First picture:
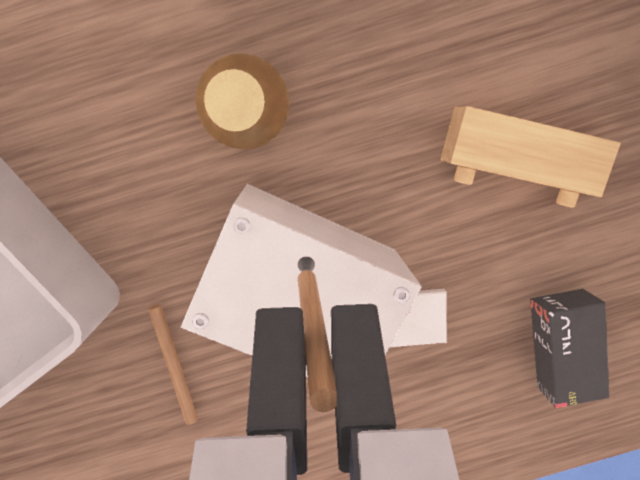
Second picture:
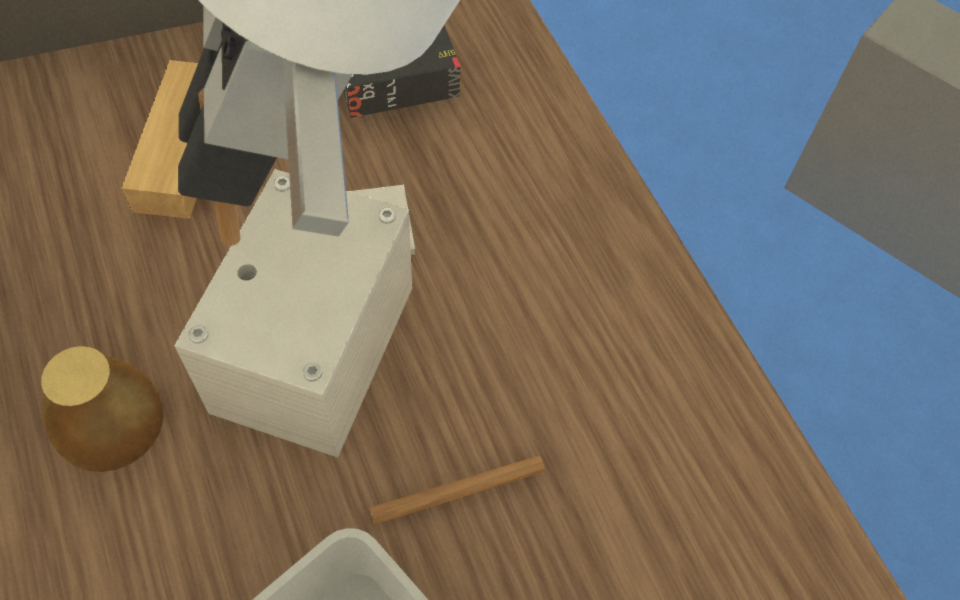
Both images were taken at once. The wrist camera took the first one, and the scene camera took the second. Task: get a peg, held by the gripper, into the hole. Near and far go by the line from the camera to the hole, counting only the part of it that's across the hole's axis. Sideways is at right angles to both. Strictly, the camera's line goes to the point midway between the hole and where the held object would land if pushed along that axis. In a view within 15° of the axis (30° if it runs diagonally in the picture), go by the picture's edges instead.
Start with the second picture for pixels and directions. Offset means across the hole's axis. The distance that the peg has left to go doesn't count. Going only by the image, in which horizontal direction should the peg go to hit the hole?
Rightward
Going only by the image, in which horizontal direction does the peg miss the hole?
Leftward
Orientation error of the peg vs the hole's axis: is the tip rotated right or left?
left
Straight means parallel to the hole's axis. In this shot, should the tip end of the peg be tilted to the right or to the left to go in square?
It should be tilted to the right.
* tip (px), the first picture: (306, 278)
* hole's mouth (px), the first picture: (306, 264)
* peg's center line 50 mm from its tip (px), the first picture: (320, 372)
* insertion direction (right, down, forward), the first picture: [-0.05, -0.24, 0.97]
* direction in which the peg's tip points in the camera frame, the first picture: [-0.08, -0.34, 0.94]
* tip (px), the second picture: (230, 238)
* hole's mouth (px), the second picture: (247, 272)
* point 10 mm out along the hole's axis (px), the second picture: (241, 255)
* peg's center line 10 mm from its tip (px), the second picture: (227, 217)
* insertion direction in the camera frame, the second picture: [-0.04, 0.50, 0.86]
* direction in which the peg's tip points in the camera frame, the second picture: [-0.13, 0.54, 0.83]
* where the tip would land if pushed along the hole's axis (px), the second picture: (242, 273)
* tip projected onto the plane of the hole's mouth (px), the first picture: (305, 260)
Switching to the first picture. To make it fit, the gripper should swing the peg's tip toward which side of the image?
Right
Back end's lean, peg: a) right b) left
a
